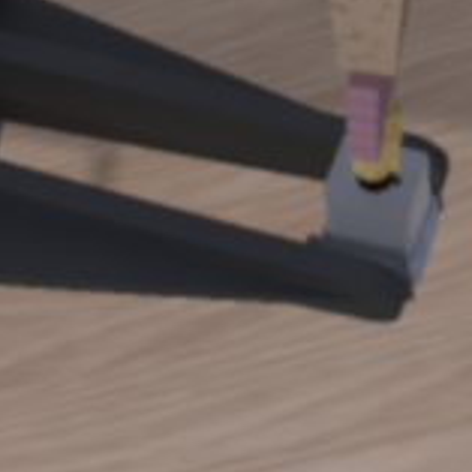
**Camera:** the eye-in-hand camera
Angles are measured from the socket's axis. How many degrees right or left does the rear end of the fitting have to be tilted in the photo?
2.9° left.

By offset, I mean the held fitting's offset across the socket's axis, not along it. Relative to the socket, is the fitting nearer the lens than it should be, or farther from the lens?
Nearer

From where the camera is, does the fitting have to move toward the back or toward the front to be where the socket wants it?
back

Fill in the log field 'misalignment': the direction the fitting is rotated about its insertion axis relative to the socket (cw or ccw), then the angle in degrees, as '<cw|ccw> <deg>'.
ccw 7.1

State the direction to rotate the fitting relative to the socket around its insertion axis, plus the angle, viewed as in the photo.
clockwise, 7.1°
